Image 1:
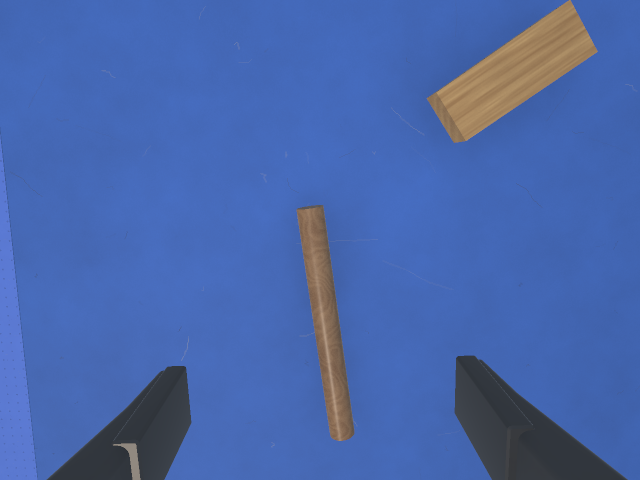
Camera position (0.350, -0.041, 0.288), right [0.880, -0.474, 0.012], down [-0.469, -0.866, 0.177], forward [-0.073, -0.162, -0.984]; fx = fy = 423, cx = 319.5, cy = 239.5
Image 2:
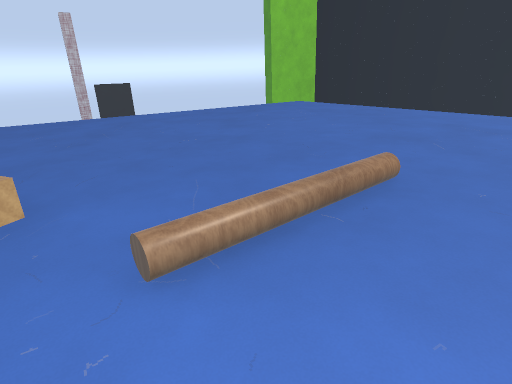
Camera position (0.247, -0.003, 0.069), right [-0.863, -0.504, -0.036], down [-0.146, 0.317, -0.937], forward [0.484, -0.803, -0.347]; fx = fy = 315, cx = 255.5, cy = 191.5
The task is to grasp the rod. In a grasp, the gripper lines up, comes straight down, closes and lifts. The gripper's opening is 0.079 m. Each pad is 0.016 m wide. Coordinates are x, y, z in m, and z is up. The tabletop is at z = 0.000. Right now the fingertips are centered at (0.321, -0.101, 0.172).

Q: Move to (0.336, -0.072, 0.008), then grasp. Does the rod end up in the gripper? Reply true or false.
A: true

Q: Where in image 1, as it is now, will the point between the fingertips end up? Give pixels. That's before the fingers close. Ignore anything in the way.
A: (317, 215)
